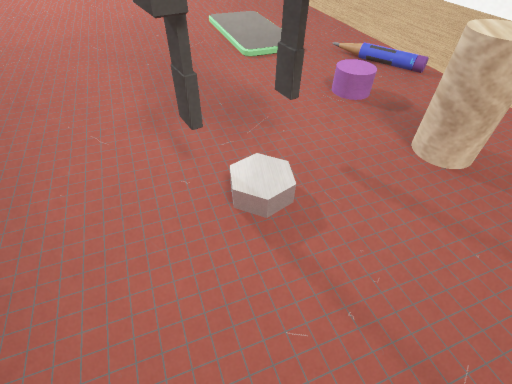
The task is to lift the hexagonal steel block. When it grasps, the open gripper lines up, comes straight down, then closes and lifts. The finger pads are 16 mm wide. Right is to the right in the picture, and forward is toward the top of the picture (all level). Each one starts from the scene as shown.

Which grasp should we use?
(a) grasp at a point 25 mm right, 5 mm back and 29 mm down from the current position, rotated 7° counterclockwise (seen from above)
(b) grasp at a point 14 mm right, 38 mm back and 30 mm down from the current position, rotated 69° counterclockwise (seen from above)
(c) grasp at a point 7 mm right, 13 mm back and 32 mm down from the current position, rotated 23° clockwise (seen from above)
(b)

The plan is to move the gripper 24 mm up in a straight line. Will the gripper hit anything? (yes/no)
no

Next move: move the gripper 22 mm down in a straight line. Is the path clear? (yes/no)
yes

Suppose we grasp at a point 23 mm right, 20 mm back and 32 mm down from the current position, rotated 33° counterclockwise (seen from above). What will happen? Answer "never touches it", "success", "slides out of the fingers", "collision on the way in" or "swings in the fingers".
collision on the way in

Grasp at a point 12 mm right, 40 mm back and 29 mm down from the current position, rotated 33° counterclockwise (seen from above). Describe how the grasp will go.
It's held firmly, and lifts cleanly.

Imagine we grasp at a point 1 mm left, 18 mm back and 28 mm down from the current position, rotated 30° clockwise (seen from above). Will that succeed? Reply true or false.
false

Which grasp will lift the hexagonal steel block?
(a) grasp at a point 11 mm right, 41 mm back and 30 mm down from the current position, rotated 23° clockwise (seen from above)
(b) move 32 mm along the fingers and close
(a)

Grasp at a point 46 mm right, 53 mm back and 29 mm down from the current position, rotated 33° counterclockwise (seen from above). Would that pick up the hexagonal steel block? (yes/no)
no

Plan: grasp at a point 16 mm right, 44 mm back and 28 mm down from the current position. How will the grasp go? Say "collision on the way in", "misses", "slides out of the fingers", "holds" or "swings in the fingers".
holds
